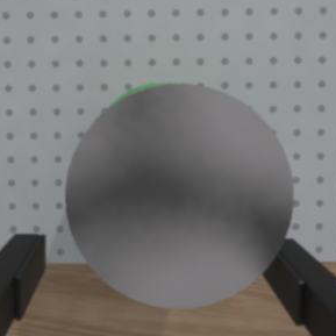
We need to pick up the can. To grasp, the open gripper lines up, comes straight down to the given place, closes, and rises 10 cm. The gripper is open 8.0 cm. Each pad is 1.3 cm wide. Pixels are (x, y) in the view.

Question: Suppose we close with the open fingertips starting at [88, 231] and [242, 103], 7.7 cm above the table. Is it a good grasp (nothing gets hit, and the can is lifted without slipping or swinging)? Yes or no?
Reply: Yes
